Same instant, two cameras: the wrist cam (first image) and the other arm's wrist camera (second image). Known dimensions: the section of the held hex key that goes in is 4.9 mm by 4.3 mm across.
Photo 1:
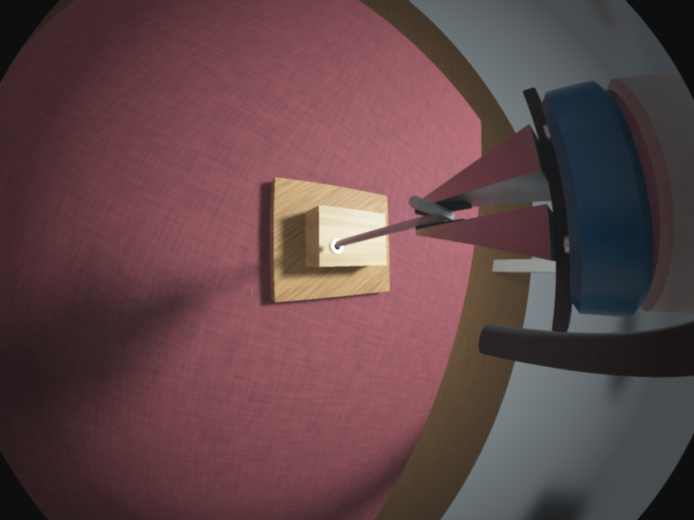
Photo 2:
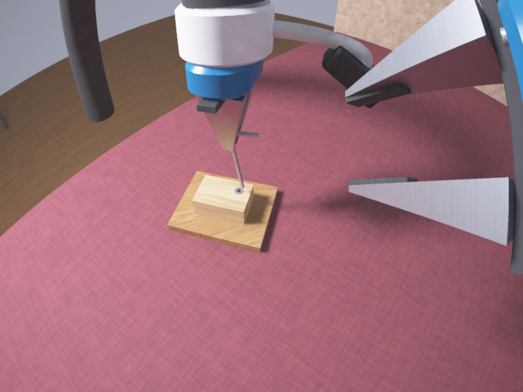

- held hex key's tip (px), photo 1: (337, 244)
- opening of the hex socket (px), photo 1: (337, 246)
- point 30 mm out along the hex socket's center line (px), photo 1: (362, 242)
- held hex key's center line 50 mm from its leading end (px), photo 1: (394, 228)
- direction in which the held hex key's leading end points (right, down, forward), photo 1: [-0.63, 0.10, 0.77]
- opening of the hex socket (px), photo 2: (238, 190)
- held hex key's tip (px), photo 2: (242, 186)
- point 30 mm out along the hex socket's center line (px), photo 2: (238, 172)
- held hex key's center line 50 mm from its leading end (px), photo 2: (235, 156)
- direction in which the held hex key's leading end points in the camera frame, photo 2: [0.11, 0.60, 0.79]
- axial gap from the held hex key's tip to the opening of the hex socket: 8 mm
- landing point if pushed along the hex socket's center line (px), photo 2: (242, 191)
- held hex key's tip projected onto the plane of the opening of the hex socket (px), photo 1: (331, 245)
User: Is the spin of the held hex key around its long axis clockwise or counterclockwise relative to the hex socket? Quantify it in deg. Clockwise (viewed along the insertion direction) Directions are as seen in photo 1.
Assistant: Can't tell exactly from this view: probably between 36 deg clockwise and 5 deg counterclockwise. A closer look or another angle would help.
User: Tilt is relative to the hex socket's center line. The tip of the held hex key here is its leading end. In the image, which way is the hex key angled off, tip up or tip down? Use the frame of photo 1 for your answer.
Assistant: Tip down
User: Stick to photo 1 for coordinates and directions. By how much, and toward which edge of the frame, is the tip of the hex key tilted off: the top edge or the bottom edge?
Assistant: 5° toward the bottom edge
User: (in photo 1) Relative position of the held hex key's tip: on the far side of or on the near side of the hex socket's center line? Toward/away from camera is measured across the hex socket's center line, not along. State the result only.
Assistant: near side
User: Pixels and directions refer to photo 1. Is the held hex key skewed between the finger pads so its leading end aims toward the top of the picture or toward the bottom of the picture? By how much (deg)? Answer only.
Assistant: down, 6 deg
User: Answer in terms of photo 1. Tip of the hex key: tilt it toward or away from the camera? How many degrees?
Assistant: Away, 8°
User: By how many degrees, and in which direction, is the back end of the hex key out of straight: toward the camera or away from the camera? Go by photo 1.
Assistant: 8°, away from the camera
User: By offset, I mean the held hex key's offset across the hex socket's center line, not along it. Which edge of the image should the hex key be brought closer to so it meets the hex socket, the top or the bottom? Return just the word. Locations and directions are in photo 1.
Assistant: bottom
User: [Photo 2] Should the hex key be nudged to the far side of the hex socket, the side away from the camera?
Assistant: Yes
